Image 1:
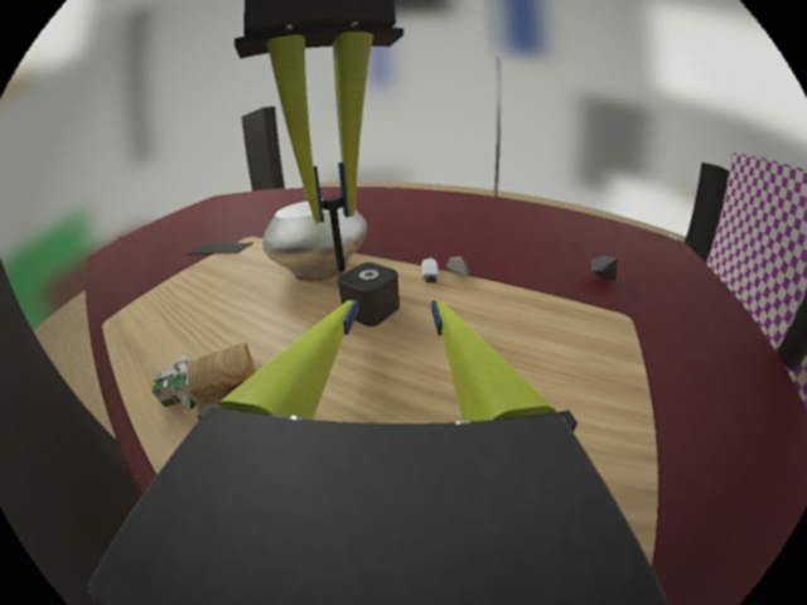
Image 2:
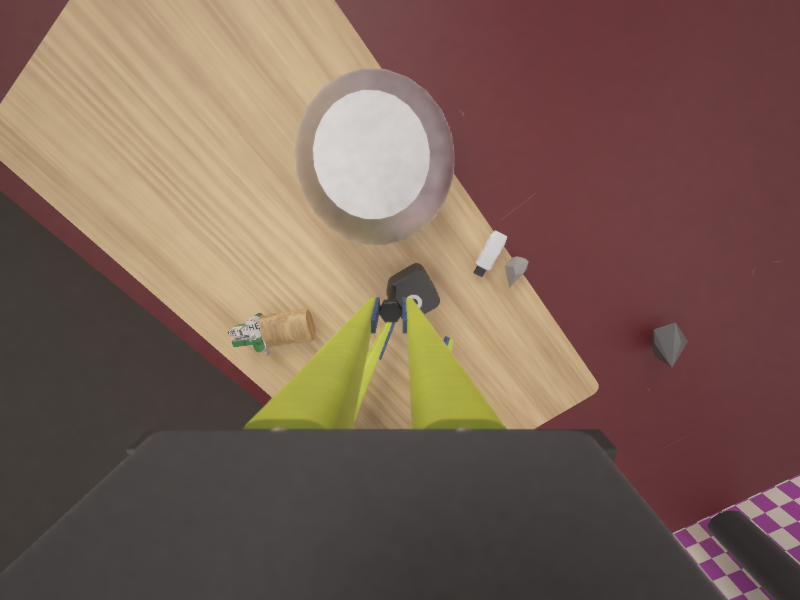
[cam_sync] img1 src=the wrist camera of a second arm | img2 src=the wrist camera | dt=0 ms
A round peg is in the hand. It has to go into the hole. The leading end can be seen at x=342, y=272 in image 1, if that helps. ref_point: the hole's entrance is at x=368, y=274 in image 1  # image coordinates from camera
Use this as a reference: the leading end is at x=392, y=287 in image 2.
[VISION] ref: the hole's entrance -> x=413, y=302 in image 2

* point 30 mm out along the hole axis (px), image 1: x=364, y=229
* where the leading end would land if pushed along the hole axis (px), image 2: x=392, y=287
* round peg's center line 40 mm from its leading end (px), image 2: x=390, y=307
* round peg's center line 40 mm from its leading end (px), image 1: x=333, y=212
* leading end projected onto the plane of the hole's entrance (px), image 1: x=342, y=272
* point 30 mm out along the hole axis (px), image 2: x=415, y=318
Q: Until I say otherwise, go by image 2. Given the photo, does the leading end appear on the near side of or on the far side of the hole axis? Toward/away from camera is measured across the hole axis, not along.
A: near side
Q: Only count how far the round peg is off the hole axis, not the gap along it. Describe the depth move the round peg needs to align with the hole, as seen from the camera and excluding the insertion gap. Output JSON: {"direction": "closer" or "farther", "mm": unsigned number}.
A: {"direction": "farther", "mm": 12.0}
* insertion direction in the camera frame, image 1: [0.04, 0.84, 0.55]
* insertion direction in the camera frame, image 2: [0.00, -0.32, 0.95]
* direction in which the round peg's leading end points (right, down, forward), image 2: [0.00, -0.32, 0.95]
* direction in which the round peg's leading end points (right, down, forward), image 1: [0.03, 0.84, 0.55]
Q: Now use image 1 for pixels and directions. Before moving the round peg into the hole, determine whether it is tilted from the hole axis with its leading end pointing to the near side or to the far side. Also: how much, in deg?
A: 0.0°
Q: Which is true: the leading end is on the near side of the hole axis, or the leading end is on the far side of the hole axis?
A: far side
